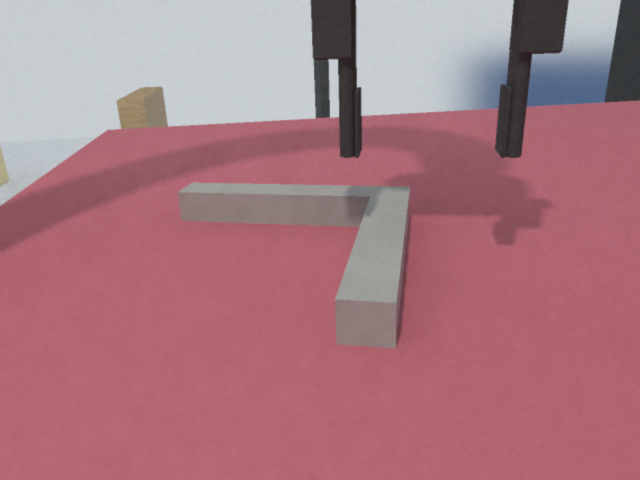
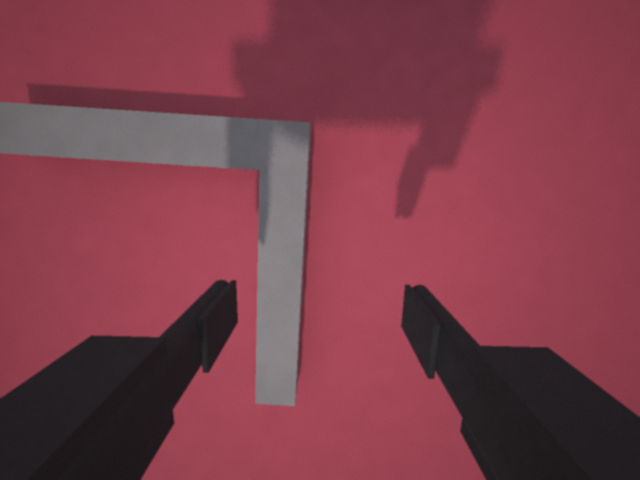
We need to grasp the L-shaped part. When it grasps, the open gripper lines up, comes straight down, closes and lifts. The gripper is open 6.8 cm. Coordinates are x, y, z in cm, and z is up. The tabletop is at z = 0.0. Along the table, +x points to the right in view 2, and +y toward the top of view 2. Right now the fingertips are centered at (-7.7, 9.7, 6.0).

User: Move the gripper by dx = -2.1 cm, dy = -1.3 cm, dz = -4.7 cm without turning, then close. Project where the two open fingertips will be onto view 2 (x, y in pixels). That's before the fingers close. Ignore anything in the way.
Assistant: (226, 287) and (343, 290)

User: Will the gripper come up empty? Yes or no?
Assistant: No
